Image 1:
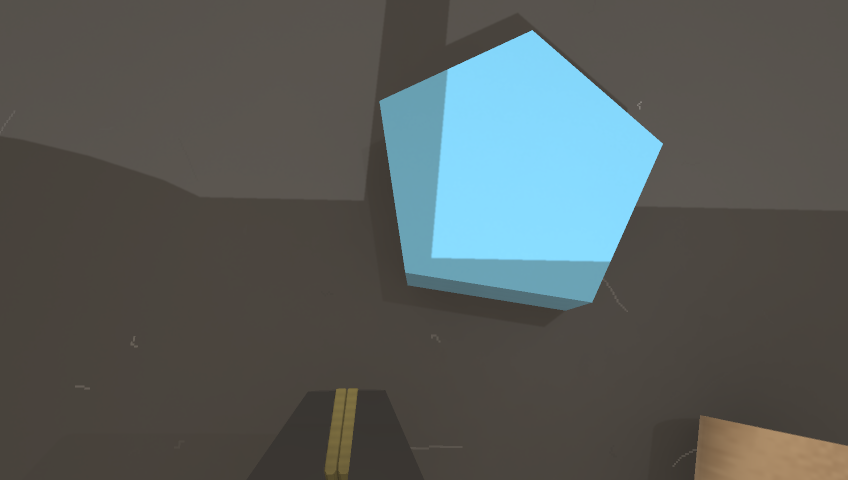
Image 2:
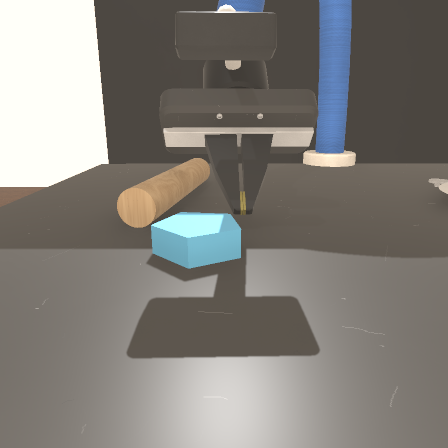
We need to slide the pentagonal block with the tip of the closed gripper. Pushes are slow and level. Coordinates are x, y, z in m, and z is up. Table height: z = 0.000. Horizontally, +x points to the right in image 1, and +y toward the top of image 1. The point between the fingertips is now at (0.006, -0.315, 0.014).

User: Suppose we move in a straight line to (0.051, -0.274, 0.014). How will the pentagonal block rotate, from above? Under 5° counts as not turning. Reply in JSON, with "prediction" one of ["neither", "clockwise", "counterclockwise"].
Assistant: {"prediction": "counterclockwise"}

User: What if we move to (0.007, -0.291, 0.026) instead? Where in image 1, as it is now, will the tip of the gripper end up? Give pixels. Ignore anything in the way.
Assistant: (347, 269)

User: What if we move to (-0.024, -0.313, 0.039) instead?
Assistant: (123, 400)

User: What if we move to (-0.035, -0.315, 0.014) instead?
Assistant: (136, 400)

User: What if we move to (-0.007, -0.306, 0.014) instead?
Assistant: (281, 351)
